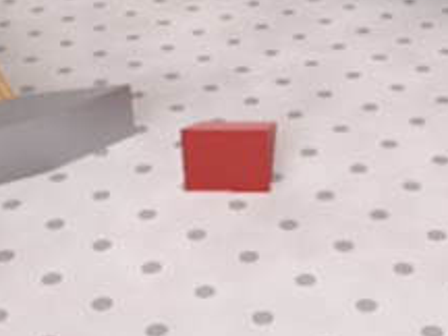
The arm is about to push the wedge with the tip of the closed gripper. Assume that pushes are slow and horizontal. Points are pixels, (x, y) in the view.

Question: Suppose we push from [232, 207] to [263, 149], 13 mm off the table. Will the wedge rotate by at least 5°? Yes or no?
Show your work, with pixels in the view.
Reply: In the view, it goes mostly up.
The center of mass is at [230, 146].
The push's line passes right of the center of mass.
Pushing up, right of the center of mass, turns it counterclockwise.
Answer: Yes
